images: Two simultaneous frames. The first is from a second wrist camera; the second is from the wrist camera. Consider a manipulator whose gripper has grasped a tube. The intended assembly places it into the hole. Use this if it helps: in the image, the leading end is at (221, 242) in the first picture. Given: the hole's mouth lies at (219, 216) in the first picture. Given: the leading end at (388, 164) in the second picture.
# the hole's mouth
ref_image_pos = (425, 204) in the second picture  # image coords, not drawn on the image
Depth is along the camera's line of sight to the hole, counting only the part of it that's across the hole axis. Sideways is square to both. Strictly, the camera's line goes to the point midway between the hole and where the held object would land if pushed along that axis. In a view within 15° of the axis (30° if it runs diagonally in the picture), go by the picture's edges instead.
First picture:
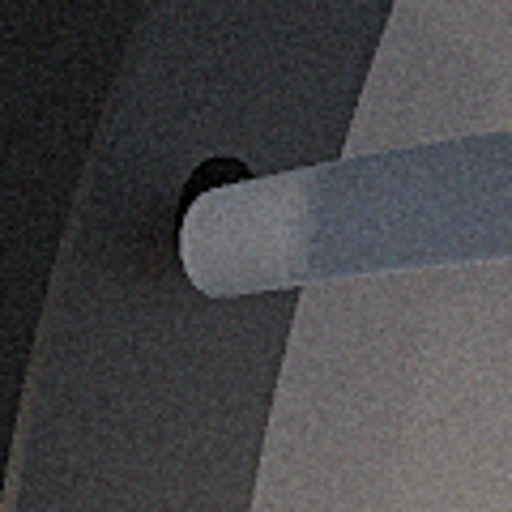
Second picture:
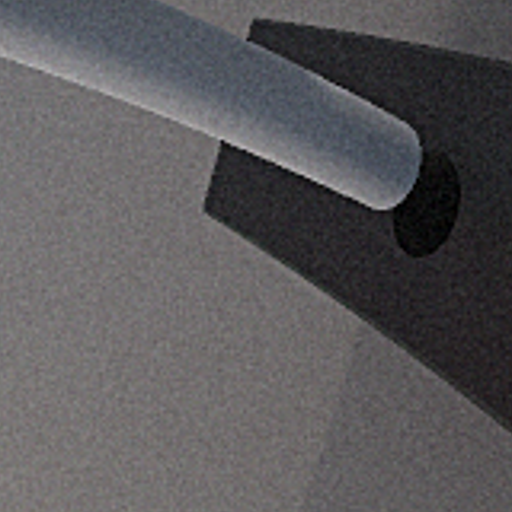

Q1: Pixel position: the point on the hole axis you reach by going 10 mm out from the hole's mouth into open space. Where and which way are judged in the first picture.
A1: (285, 214)

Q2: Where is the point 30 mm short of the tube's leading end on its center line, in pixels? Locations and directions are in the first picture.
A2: (446, 203)

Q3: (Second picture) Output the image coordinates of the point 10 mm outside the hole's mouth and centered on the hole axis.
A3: (365, 181)

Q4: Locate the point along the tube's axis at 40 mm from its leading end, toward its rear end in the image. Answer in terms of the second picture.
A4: (115, 40)

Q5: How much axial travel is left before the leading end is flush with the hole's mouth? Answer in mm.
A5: 4.6 mm

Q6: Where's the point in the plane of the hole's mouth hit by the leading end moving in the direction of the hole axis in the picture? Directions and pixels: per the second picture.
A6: (414, 175)

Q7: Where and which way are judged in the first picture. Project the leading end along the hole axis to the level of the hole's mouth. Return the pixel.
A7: (193, 243)

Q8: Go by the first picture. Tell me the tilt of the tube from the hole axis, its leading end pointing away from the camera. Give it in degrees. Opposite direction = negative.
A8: 3

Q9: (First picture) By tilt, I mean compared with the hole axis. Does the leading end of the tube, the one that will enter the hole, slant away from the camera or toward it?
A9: away

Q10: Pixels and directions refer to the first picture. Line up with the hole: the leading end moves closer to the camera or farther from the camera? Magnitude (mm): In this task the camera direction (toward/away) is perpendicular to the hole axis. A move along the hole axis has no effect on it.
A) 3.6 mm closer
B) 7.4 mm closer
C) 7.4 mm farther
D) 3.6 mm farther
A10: D

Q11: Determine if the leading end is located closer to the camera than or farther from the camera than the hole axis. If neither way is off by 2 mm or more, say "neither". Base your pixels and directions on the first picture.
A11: Closer

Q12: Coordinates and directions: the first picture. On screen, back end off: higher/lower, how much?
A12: Higher, 6°

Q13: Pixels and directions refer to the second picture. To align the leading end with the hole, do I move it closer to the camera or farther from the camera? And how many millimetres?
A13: Closer, 3.6 mm

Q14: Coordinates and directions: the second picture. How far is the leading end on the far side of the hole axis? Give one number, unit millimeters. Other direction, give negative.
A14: 3.6
